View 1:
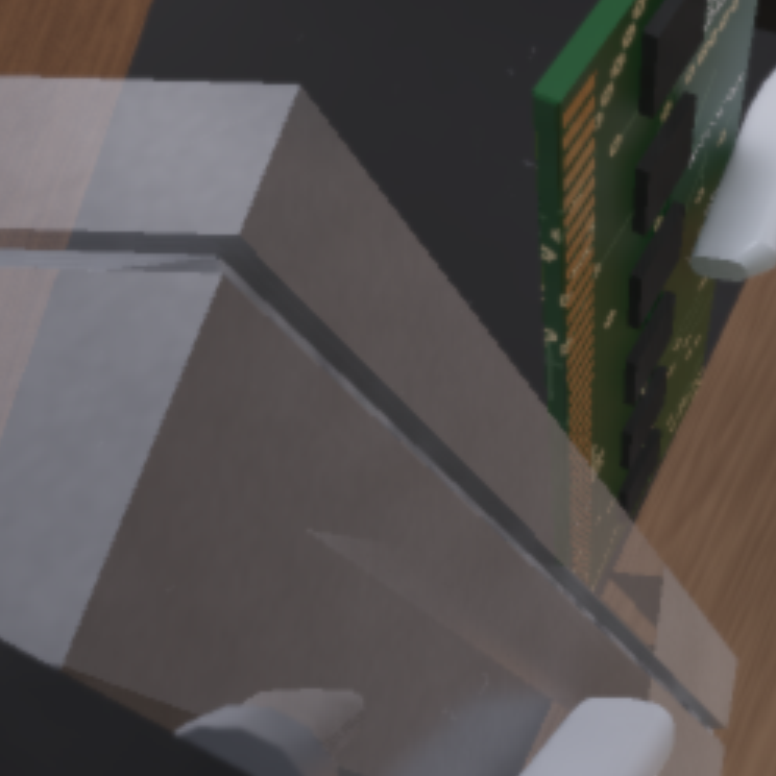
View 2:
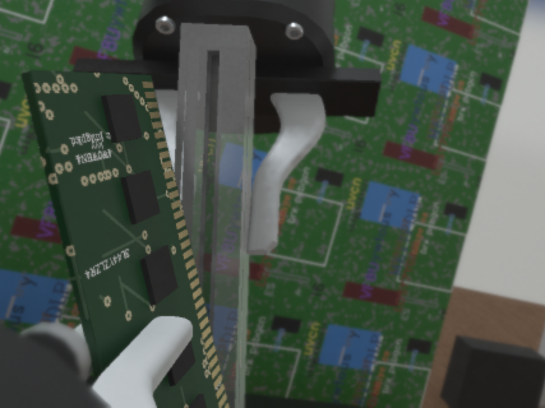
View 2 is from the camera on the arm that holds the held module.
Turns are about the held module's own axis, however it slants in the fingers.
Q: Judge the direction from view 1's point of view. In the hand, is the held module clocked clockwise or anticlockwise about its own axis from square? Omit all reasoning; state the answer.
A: clockwise
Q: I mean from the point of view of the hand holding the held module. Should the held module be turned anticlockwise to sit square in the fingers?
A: no
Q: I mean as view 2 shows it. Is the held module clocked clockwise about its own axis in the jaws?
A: no
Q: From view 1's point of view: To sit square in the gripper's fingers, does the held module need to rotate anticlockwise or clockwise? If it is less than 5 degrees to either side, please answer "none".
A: anticlockwise
